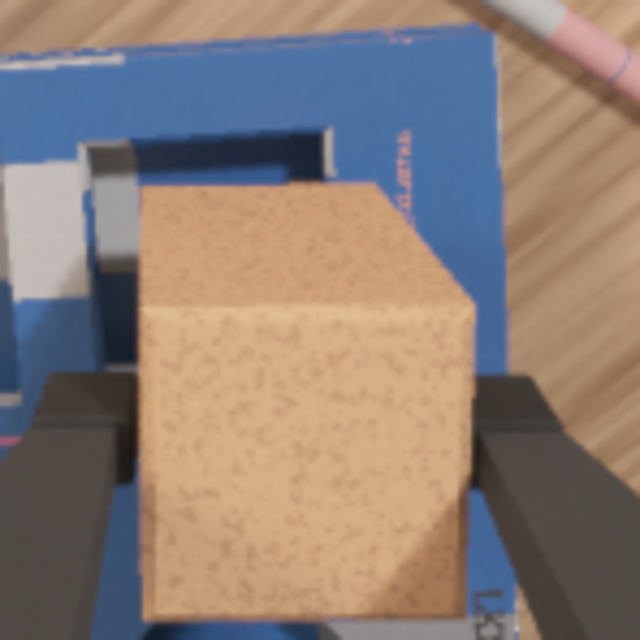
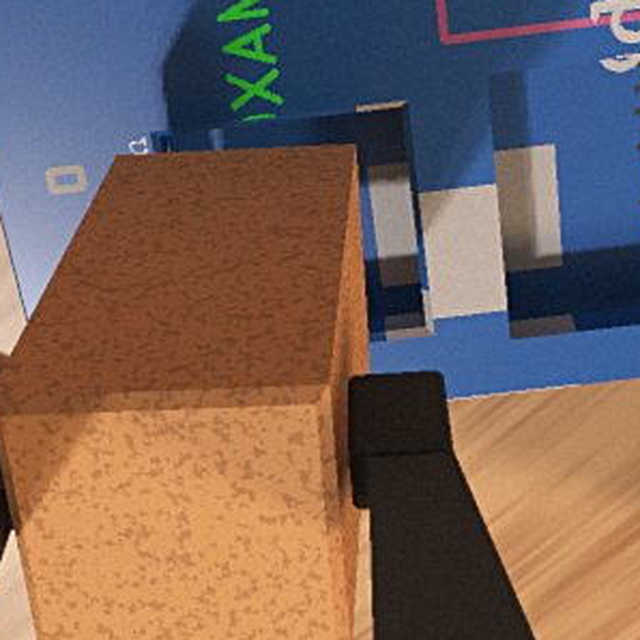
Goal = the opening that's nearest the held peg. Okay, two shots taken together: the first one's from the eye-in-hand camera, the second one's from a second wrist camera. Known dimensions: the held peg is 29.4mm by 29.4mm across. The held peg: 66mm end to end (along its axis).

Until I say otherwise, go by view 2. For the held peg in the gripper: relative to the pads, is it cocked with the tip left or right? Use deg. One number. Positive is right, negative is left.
3
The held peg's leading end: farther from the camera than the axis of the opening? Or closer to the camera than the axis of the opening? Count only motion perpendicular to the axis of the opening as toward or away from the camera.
Closer
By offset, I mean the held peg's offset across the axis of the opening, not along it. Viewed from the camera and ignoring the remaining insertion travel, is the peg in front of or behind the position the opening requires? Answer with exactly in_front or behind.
in_front
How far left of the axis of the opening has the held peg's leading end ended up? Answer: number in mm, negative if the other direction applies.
6
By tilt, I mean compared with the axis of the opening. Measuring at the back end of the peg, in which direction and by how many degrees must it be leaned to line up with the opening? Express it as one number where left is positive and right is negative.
-2°
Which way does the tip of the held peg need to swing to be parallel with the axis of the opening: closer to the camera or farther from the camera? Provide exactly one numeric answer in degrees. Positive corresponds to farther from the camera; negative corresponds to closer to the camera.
1
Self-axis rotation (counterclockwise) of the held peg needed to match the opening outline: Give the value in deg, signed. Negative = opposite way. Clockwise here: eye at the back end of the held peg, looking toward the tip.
4
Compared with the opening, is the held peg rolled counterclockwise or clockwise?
Clockwise
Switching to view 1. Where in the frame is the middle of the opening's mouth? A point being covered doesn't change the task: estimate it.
[212, 258]
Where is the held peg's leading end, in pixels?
[256, 296]
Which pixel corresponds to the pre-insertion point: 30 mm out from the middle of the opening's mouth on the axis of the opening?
[211, 314]
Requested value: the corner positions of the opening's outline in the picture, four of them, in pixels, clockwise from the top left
[85, 149], [324, 134], [336, 365], [103, 378]
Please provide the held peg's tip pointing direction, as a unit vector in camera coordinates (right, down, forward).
[0.01, -0.17, 0.99]
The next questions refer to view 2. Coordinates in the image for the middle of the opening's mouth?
[297, 237]
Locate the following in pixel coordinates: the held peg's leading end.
[248, 257]
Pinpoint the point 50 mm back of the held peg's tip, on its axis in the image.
[198, 454]
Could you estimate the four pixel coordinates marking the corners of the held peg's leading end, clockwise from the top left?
[129, 160], [346, 150], [360, 347], [156, 355]
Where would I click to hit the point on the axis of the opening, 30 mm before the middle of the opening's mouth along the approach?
[290, 331]
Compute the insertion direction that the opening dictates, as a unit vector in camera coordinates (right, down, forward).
[-0.03, -0.48, 0.88]
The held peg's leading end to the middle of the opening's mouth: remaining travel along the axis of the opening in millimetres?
12 mm
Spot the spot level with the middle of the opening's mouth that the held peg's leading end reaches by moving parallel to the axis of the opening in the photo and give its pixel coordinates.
[253, 223]
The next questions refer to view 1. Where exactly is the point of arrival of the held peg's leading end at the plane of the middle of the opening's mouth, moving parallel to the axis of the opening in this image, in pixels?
[254, 275]
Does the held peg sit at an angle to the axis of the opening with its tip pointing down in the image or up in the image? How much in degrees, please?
0°
